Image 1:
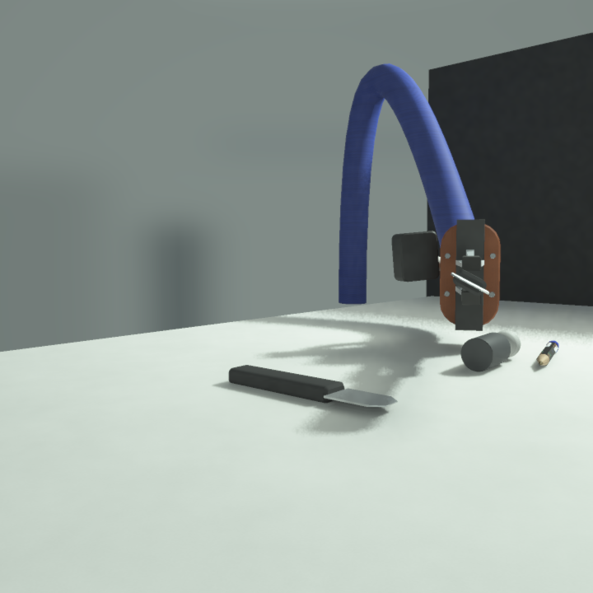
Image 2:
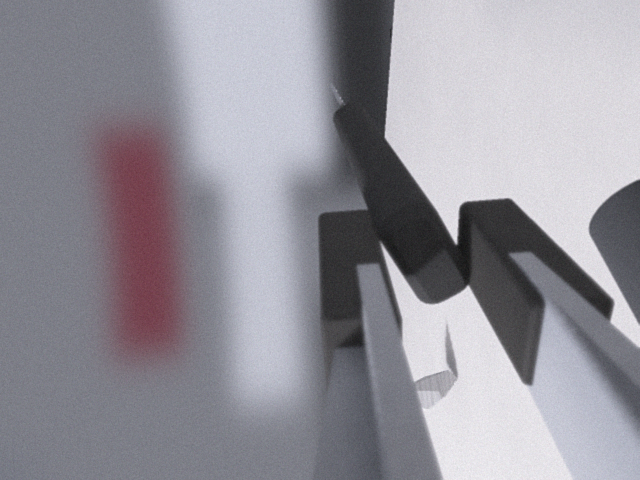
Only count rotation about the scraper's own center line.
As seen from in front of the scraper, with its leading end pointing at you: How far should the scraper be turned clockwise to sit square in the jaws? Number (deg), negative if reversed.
-27.9
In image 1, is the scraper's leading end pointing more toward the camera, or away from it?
Toward
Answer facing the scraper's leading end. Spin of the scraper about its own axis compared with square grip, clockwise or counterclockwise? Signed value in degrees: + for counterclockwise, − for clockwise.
-27.9
